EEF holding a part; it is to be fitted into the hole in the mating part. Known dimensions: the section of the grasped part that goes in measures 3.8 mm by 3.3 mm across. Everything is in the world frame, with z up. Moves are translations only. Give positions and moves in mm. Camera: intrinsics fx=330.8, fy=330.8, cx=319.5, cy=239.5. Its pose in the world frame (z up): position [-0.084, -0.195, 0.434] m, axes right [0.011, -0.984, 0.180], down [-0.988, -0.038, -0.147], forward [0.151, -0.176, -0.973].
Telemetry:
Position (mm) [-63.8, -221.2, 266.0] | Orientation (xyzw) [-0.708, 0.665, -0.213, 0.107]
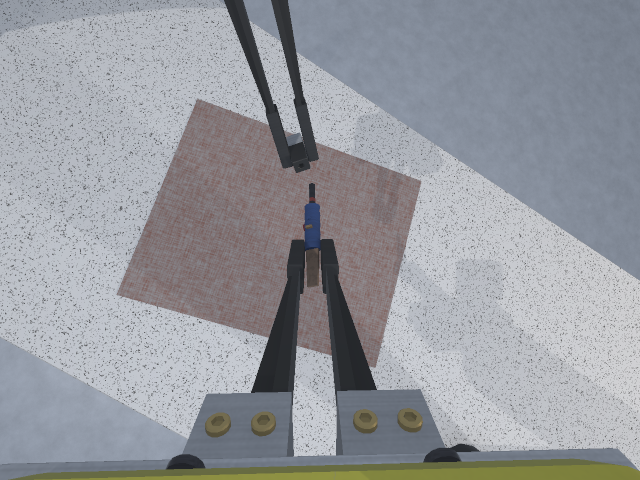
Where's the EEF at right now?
[-63.8, -221.2, 266.0]
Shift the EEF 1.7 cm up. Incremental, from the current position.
[0.0, 0.0, 17.0]
